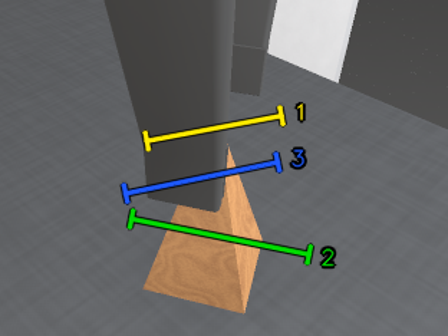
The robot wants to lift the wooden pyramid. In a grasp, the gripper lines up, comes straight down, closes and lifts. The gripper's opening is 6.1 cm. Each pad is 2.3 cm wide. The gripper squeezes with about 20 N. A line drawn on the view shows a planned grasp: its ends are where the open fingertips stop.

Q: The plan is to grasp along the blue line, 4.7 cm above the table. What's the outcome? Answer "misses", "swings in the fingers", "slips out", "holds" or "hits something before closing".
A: holds
